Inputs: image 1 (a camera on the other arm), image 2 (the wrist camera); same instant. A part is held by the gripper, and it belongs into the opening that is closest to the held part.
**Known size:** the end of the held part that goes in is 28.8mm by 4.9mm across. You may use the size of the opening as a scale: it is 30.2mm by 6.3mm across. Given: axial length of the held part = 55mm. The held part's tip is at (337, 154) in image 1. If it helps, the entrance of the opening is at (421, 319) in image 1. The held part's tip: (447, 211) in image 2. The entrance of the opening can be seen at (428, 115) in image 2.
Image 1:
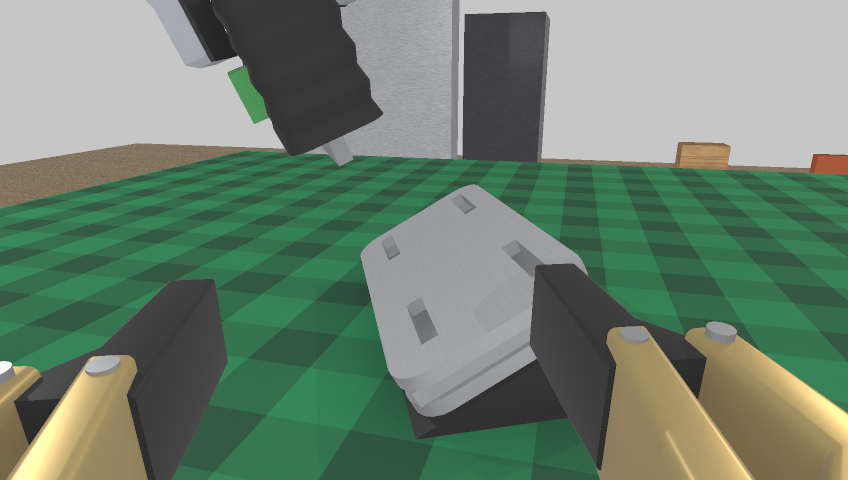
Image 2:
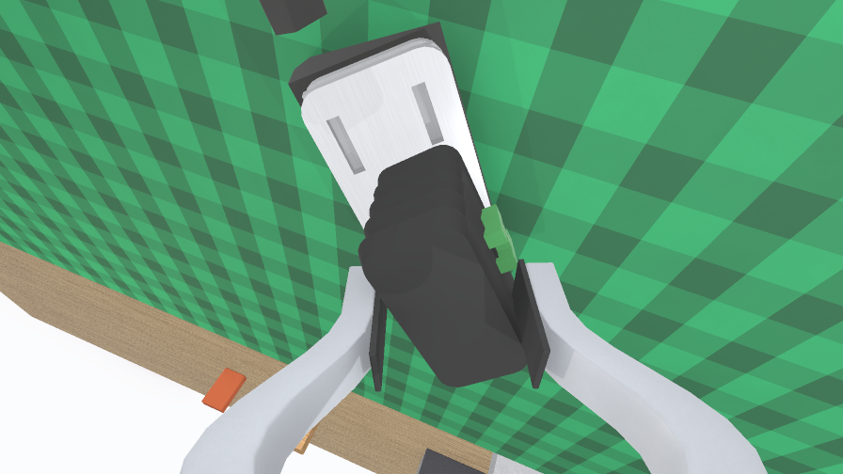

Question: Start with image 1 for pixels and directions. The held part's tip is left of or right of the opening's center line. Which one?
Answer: right
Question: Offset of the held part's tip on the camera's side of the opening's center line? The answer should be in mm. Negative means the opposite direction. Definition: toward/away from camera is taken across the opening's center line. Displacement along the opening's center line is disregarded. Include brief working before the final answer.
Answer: Image 1: tip at (337, 154), opening at (421, 319)
Image 2: tip at (447, 211), opening at (428, 115)
Let g be the gap along the axis, d the offset away from image 1's camera, and s the offset to the right in image 1
s ≈ 6.2 mm
In image 1 it looks 59.4 mm out along the axis: 0.88 g + 0.47 d - 0.01 s = 59.4
In image 2 it looks 34.4 mm out along the axis: 0.38 g + 0.92 d + 0.04 s = 34.4
Solving: g = 61.3 mm, d = 11.8 mm
So: -11.8
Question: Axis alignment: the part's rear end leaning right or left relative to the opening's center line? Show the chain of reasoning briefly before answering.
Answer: Tip at (337, 154)
30 mm back along its center line: (295, 63)
If it were straight, that would be at (283, 69)
The difference has a component of 12.2 px right
At about 3.32 px/mm, that's 12.2 / 3.32 = 3.7 mm
Its rear end leans asin(3.7 / 30) = 7° that way, so its tip points left
So: right
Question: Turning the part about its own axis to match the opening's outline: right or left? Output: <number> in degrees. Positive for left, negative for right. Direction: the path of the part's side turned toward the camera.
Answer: 7
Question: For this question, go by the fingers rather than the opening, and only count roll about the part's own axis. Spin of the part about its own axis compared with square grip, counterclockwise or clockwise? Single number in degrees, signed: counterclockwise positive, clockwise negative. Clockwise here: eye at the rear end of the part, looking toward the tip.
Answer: 25
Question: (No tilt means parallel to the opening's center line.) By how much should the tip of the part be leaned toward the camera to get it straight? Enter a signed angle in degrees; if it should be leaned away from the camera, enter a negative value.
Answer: 7°
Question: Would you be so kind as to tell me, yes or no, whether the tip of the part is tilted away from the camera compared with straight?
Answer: Yes
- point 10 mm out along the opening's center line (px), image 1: (406, 297)
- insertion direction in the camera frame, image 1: [0.48, 0.80, 0.37]
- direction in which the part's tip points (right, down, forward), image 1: [0.34, 0.82, 0.46]
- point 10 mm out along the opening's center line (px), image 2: (431, 123)
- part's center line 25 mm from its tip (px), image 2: (449, 251)
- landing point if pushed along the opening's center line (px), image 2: (425, 141)
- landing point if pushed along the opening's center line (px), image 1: (427, 296)
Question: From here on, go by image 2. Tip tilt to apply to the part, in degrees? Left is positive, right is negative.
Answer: +8°
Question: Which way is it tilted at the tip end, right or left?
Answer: right
